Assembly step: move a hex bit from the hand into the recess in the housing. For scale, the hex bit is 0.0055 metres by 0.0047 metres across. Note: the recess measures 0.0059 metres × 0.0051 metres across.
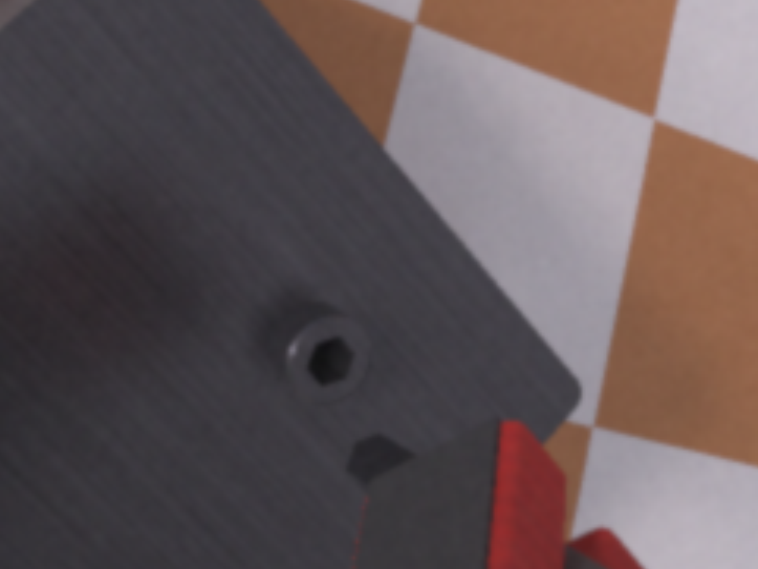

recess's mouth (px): [330, 361]

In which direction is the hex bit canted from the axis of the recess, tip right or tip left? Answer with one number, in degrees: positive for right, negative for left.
-3
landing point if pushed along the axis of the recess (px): [293, 393]

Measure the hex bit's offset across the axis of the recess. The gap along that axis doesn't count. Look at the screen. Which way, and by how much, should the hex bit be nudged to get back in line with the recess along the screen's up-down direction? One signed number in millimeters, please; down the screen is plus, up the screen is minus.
-3 mm

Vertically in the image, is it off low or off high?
Low
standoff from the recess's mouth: 22 mm
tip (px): [369, 459]
